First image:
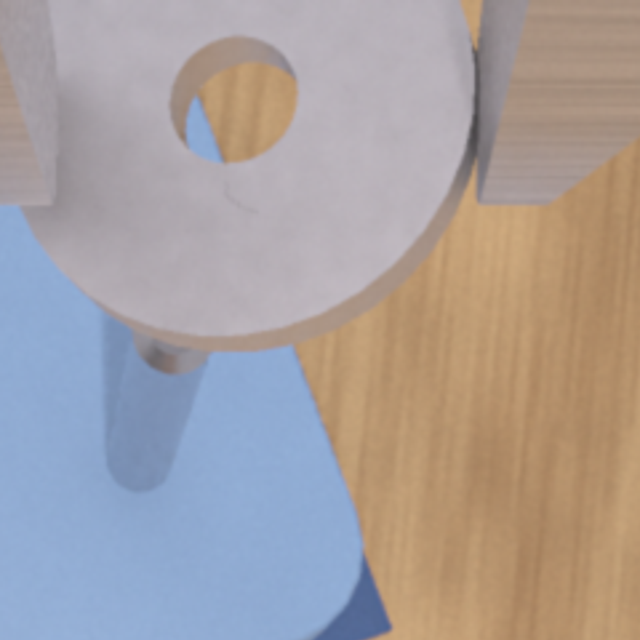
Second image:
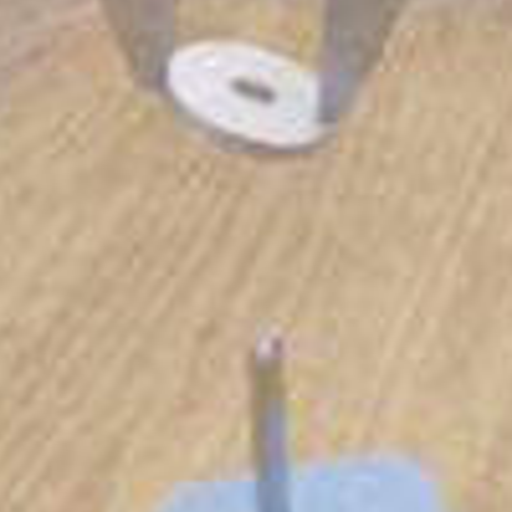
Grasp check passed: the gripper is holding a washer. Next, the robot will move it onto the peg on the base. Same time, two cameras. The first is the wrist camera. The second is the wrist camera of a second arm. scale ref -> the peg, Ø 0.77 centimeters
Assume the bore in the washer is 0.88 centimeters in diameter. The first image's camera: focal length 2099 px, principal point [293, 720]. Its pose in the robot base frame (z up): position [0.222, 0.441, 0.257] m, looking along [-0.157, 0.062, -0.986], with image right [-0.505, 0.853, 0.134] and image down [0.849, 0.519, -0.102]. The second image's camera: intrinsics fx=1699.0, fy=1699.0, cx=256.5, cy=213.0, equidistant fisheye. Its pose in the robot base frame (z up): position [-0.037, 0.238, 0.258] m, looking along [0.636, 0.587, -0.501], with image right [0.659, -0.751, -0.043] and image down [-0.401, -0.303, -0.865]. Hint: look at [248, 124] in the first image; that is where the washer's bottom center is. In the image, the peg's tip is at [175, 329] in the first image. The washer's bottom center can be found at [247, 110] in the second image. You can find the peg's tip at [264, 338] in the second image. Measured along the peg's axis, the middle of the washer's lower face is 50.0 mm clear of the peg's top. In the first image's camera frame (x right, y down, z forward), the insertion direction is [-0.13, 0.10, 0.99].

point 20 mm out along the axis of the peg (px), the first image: [194, 260]
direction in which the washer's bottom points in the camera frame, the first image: [0.21, 0.11, 0.97]
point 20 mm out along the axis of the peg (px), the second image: [260, 251]
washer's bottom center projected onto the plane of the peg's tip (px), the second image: [259, 337]
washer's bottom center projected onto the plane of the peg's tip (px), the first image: [186, 332]
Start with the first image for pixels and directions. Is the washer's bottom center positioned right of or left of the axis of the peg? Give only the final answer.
right
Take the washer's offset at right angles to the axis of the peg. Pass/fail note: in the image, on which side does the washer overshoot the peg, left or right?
Right
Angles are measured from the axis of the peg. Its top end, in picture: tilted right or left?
left
